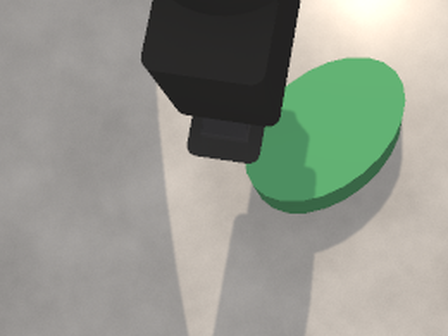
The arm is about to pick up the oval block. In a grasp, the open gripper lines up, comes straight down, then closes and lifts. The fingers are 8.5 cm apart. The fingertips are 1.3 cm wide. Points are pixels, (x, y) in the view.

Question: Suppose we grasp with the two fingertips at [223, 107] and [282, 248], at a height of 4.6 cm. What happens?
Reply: The fingers miss it, and close on air.
